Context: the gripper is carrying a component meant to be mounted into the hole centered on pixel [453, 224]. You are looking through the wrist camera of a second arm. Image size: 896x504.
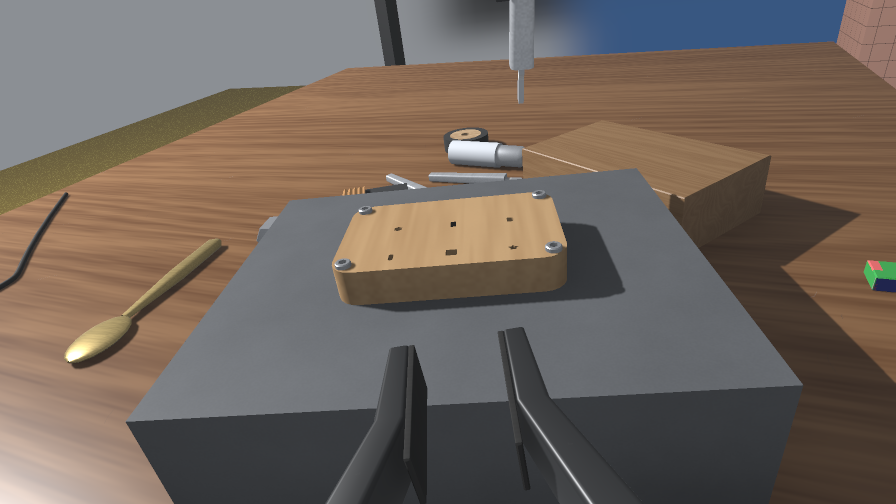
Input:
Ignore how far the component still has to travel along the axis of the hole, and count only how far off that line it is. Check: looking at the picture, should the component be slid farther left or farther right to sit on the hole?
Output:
Farther left
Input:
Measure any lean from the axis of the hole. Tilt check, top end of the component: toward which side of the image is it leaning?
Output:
Right
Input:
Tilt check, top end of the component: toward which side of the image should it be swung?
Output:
Left
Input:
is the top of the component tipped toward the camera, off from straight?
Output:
yes
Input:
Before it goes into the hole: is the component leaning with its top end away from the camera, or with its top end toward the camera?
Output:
toward
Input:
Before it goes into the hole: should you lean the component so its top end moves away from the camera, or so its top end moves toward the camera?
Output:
away
